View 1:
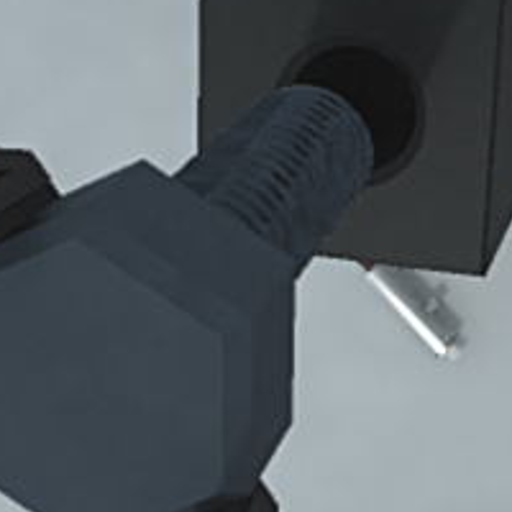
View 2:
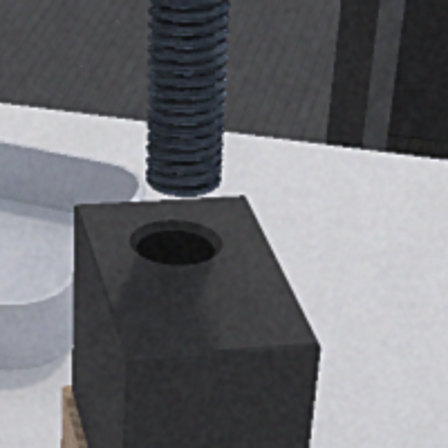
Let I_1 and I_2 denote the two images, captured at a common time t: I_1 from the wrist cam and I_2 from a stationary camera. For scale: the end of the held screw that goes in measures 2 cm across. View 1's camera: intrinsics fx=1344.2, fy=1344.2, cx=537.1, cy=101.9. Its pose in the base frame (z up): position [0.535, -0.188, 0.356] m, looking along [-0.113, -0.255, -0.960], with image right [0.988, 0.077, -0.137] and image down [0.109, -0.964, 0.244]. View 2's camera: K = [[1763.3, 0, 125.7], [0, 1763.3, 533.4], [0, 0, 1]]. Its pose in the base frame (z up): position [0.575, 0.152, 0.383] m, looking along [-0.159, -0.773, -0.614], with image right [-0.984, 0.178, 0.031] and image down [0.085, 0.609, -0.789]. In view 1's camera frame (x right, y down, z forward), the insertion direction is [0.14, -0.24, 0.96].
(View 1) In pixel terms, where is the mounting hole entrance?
(349, 112)
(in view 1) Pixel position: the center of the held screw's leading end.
(307, 149)
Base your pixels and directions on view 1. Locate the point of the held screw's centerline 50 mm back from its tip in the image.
(172, 296)
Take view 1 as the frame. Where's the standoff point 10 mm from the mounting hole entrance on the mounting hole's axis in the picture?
(330, 130)
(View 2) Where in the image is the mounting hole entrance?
(176, 242)
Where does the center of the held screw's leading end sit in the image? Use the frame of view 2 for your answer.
(183, 181)
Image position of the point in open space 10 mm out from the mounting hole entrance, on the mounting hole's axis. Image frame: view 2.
(177, 207)
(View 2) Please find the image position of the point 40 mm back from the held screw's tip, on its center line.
(188, 27)
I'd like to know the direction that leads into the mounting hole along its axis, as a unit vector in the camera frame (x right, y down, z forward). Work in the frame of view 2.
[-0.03, 0.79, 0.61]
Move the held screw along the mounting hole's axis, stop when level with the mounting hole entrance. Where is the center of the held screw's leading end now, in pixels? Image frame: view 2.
(180, 239)
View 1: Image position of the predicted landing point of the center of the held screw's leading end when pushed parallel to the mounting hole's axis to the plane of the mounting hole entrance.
(340, 119)
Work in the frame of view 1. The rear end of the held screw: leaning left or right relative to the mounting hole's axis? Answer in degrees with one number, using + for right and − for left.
1
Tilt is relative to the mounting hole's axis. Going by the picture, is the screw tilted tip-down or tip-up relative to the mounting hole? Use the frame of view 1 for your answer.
tip-up
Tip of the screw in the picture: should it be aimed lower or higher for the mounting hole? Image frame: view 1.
lower
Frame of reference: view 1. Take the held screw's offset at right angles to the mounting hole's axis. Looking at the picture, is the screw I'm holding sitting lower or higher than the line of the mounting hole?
lower
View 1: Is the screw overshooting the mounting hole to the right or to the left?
left
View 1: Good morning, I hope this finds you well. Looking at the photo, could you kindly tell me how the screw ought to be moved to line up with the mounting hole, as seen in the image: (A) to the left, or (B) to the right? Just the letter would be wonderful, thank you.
B
